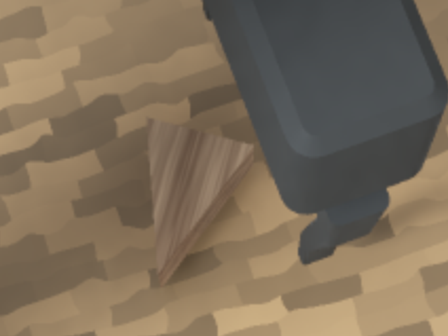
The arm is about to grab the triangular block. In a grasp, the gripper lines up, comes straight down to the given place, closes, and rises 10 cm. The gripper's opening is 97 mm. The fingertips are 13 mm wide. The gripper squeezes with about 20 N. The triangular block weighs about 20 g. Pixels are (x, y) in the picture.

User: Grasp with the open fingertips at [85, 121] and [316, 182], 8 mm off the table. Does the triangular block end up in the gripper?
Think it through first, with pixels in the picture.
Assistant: Way in: clear.
The fingers overlap it by 17 mm from their tips.
Width at the pads: 43 mm
Once gripped, the pads press on it head-on.
Weight: about 20 g
Center of mass: [187, 187], 18 mm horizontally from the middle of where it's gripped
The pads can hold that.
Answer: Yes.
